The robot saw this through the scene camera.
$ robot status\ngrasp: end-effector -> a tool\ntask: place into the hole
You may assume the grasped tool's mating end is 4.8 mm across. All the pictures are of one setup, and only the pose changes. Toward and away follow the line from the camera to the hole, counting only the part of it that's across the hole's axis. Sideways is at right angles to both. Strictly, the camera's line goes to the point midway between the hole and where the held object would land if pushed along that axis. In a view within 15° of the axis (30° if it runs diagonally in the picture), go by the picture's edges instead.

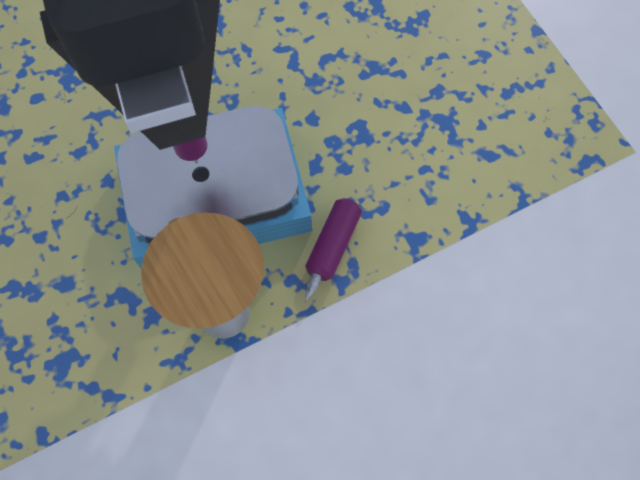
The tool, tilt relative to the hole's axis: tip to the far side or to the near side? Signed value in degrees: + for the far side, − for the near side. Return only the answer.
0
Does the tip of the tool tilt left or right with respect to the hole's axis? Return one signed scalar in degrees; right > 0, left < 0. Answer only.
0
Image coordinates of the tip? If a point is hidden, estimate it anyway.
[196, 162]
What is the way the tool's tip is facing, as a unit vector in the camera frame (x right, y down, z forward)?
[0.01, 0.36, 0.93]

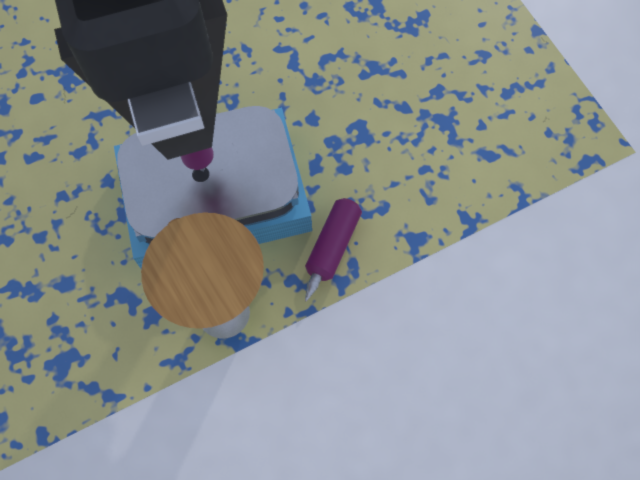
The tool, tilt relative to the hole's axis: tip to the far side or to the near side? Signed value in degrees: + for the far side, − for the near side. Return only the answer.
0
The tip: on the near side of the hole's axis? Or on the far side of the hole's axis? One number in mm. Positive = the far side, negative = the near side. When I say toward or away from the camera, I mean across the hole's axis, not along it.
0.0
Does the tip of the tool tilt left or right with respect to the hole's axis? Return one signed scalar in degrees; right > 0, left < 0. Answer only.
0
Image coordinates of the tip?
[203, 171]
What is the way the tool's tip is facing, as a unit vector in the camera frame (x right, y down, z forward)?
[0.01, 0.36, 0.93]

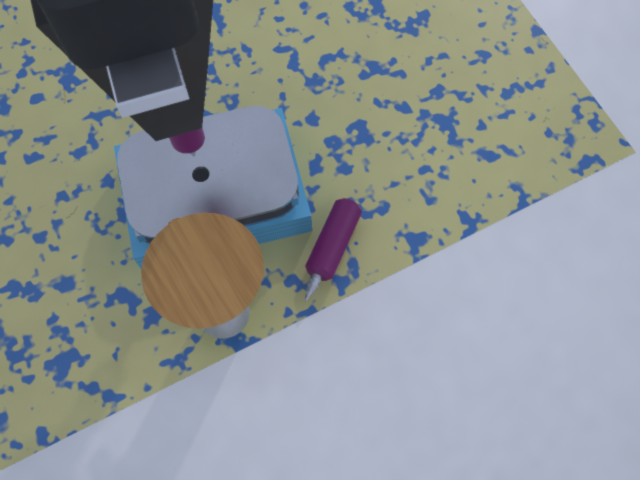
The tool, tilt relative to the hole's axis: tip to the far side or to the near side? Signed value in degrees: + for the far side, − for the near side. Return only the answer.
0
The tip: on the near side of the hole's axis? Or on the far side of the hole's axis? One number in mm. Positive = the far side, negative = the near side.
0.0
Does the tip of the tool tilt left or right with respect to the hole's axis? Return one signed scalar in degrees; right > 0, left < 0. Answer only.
0
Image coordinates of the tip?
[194, 155]
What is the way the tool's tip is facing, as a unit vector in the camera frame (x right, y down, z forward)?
[0.02, 0.37, 0.93]

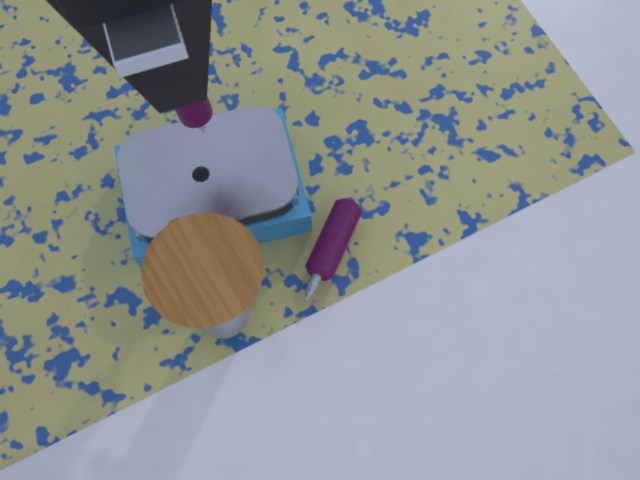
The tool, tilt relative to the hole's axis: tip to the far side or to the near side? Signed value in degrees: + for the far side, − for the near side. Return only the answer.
-1
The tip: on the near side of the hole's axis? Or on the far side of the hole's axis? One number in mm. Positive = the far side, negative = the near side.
4.7
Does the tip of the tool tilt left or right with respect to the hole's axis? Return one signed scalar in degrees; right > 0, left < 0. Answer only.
3
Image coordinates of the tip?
[203, 131]
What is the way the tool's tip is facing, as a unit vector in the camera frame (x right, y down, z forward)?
[0.08, 0.37, 0.93]
